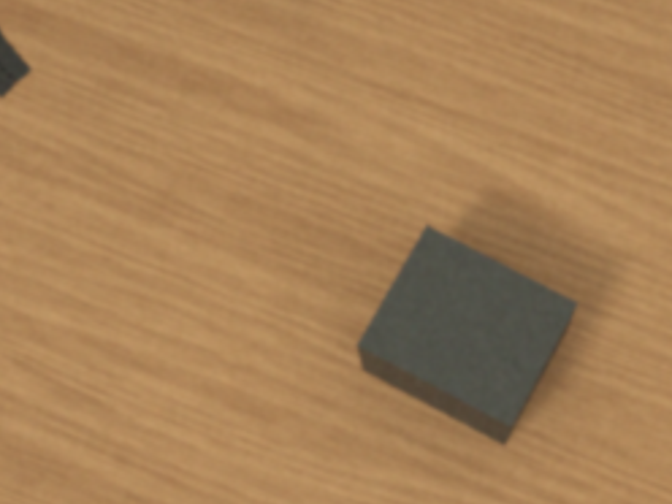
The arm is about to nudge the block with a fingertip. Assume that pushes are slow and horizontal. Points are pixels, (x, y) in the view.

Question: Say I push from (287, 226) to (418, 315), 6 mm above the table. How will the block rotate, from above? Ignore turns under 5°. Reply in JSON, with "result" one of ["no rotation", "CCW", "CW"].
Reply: {"result": "no rotation"}
